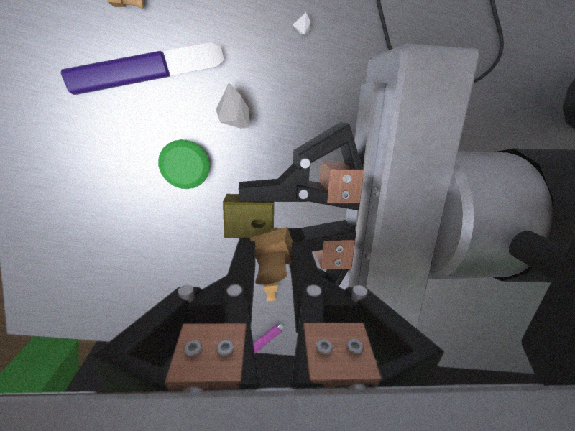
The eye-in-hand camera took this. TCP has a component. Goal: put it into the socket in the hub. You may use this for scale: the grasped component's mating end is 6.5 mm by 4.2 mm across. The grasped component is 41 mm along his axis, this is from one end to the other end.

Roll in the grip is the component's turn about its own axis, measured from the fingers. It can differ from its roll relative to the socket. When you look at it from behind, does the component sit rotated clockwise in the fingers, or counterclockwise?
counterclockwise

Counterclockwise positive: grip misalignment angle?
+21°

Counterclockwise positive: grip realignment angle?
-21°

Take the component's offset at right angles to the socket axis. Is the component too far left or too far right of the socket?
right

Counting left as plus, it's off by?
-8.1 mm

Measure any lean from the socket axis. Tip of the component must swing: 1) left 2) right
1

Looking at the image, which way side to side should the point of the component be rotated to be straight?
Left

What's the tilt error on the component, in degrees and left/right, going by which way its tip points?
3° right

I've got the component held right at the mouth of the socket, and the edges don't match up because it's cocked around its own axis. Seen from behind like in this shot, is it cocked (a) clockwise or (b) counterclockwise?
b

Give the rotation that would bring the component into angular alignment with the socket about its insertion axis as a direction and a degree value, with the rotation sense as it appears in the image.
clockwise 20 deg

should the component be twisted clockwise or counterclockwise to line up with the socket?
clockwise

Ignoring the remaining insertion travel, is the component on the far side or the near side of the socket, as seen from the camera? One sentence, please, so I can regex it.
It is on the far side.

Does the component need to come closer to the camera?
Yes.

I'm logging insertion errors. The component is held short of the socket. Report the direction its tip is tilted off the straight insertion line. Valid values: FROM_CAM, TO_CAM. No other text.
TO_CAM

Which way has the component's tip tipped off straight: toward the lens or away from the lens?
Toward the lens, by 3°.

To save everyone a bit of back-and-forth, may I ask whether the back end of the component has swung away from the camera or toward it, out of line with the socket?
Away
